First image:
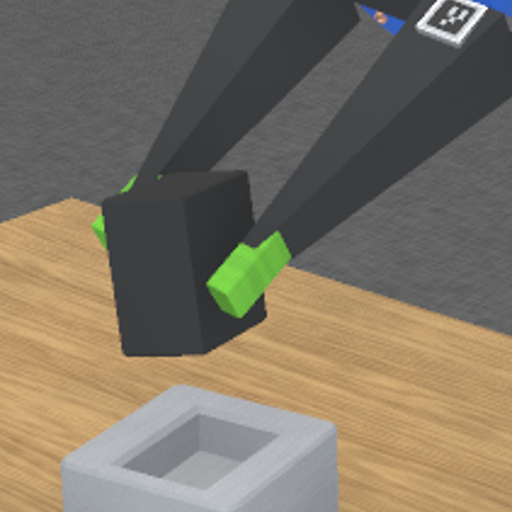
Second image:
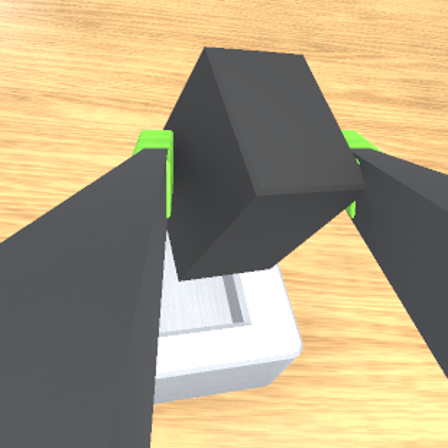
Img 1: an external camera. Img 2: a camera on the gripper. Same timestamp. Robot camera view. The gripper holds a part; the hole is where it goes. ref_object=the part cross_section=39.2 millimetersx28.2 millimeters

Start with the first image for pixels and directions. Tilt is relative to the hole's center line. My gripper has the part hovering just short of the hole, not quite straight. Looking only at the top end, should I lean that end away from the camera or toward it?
Toward the camera.

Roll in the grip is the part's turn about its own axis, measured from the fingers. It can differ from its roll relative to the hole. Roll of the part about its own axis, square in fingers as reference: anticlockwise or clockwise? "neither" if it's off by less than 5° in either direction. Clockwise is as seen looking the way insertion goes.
anticlockwise
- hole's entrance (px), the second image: (188,263)

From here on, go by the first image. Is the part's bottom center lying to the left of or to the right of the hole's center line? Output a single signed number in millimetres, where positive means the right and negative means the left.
-0.2
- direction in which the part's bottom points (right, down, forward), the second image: [-0.33, 0.60, 0.73]
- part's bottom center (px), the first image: (196,338)
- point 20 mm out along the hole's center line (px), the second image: (196,235)

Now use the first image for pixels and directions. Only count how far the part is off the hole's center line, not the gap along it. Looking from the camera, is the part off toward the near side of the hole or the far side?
Far side

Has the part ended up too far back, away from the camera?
Yes
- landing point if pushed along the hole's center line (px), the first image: (200,444)

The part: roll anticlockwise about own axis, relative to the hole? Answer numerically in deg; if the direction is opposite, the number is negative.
5
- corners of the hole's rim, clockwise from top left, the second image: (137,214), (218,208), (245,319), (150,331)
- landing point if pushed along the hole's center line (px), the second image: (190,265)
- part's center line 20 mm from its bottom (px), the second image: (234,176)

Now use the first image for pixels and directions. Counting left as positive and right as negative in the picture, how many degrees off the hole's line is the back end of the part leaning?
6°

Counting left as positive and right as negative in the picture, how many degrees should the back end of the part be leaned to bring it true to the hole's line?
-6°
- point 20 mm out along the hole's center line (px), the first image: (199,387)
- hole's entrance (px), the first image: (200,445)
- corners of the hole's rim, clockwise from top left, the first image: (118,462), (198,407), (280,429), (203,486)
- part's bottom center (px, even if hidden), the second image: (207,210)
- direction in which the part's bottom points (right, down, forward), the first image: [0.11, 0.98, 0.14]
